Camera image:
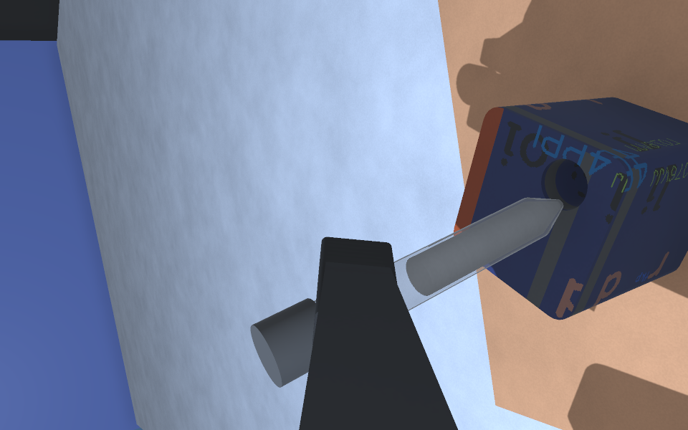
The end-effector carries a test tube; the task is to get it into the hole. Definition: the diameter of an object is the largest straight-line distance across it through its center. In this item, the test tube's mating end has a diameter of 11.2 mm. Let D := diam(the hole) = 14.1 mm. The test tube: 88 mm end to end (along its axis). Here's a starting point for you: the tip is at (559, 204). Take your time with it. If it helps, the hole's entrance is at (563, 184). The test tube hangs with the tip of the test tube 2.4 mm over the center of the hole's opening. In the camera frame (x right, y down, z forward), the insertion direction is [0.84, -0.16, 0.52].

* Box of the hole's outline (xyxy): [541, 158, 587, 210]
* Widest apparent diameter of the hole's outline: 52 px
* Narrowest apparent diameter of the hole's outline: 46 px
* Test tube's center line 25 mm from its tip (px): (492, 238)
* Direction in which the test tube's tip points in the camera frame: [0.84, -0.35, 0.42]
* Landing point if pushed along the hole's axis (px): (564, 203)
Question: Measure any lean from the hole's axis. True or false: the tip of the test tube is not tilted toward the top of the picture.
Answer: False
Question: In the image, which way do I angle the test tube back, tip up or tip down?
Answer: Tip down
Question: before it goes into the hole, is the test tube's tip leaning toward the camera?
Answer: yes
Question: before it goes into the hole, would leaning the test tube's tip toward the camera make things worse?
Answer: yes
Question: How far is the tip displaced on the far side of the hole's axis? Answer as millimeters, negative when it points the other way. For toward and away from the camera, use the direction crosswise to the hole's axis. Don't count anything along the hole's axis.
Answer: 1.0
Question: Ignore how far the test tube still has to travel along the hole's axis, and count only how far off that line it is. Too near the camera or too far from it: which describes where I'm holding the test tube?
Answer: Too far from it.
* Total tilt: 12 degrees
